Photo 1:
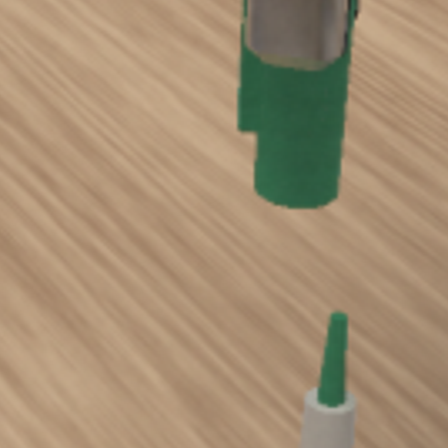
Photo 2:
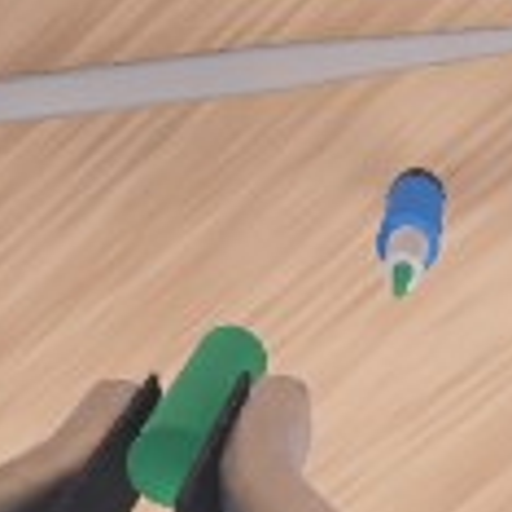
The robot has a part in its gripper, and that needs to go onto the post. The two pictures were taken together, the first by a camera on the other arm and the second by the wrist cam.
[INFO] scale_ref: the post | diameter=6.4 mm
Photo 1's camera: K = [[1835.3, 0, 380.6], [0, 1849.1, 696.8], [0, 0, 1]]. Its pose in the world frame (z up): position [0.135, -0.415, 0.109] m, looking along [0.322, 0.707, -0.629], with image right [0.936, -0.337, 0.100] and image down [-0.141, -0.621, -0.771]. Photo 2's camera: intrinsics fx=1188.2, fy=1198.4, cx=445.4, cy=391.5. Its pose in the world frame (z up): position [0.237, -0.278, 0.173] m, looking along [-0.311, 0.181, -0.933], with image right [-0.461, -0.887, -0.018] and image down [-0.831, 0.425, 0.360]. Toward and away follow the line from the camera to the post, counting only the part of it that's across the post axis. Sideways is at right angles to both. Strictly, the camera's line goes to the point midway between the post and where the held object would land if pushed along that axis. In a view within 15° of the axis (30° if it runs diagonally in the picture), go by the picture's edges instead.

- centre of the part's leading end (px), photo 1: (295, 191)
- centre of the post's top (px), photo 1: (338, 316)
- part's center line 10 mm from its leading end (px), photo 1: (302, 107)
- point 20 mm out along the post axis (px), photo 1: (355, 136)
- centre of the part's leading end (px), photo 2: (232, 358)
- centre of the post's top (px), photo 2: (398, 291)
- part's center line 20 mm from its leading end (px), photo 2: (201, 413)
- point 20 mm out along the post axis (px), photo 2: (389, 338)
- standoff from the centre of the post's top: 3 mm
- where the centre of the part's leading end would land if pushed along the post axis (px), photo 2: (235, 352)
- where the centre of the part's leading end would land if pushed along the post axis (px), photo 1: (294, 214)
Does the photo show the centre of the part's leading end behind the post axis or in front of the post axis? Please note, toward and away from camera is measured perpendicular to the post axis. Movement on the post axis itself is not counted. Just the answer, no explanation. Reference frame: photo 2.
behind
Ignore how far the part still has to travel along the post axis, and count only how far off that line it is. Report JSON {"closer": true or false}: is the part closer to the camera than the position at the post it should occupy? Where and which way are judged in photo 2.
{"closer": false}
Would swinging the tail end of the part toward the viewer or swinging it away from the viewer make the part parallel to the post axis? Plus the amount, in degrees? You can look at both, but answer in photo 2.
0 degrees
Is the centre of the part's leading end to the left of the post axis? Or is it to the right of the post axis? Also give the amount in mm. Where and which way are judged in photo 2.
18 mm left
